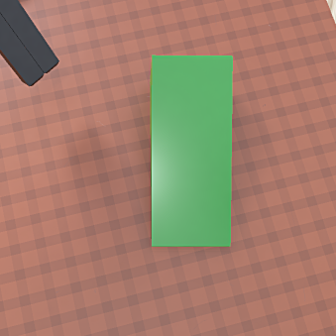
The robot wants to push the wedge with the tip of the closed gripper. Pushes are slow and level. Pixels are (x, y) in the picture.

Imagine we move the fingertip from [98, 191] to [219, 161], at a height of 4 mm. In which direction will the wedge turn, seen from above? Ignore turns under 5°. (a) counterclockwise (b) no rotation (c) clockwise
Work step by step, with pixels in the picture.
In the picture, it goes mostly right.
The center of mass is at [189, 132]. Projected to the push's height, it's at [188, 136].
The push's line passes below the center of mass.
Pushing right, below the center of mass, turns it counterclockwise.
Answer: a
